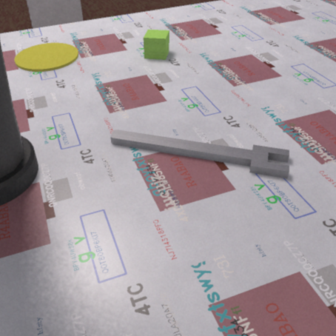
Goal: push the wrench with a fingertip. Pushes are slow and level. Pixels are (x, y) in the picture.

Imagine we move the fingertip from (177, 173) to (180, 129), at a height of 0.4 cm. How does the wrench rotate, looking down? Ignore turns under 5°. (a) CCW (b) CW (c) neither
b
